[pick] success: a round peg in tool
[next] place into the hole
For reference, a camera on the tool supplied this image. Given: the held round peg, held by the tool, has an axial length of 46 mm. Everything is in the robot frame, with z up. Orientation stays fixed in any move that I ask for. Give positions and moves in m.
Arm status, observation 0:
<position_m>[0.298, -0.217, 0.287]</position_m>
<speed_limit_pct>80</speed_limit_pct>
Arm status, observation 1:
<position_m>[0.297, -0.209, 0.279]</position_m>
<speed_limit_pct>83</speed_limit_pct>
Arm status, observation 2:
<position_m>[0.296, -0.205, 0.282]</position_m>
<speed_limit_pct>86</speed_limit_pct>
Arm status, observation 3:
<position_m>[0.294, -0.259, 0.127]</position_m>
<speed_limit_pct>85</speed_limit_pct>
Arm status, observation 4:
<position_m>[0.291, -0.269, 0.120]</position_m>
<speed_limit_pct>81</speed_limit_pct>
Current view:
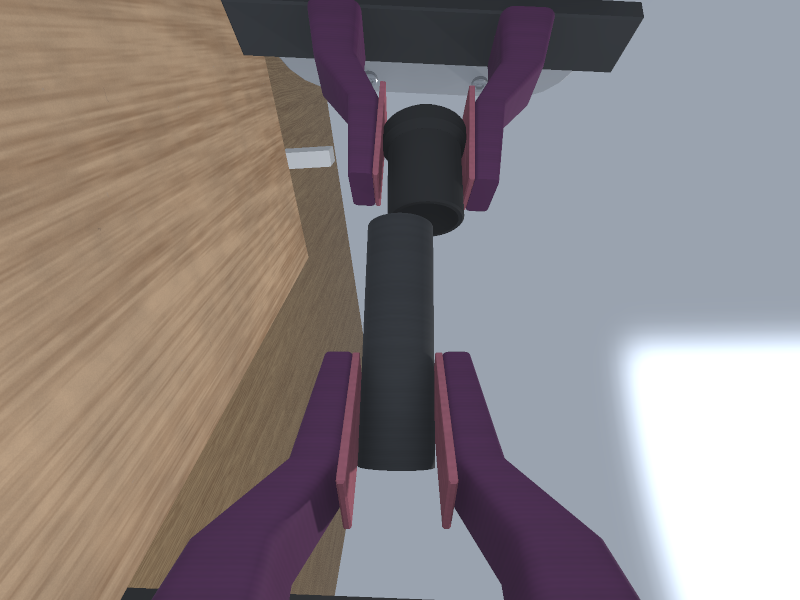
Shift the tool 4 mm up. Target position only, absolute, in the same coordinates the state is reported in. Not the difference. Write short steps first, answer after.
Now at [0.291, -0.269, 0.120]
Move by [0.000, 0.000, 0.004]
x: 0.291 + 0.000 = 0.291
y: -0.269 + 0.000 = -0.269
z: 0.120 + 0.004 = 0.124
Answer: [0.291, -0.269, 0.124]

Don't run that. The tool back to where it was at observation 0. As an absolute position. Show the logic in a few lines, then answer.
Now at [0.291, -0.269, 0.120]
Move by [0.007, 0.052, 0.167]
x: 0.291 + 0.007 = 0.298
y: -0.269 + 0.052 = -0.217
z: 0.120 + 0.167 = 0.287
Answer: [0.298, -0.217, 0.287]
